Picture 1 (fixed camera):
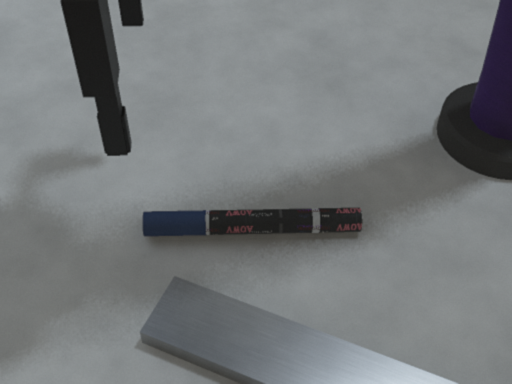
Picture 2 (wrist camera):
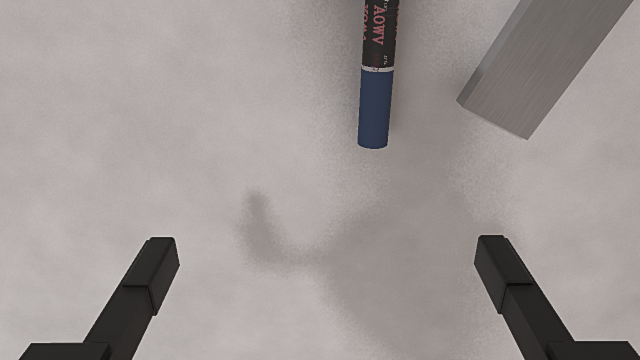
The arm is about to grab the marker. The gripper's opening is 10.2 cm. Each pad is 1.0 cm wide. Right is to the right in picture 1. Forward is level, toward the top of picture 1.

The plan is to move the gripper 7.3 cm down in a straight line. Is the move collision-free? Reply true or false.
true
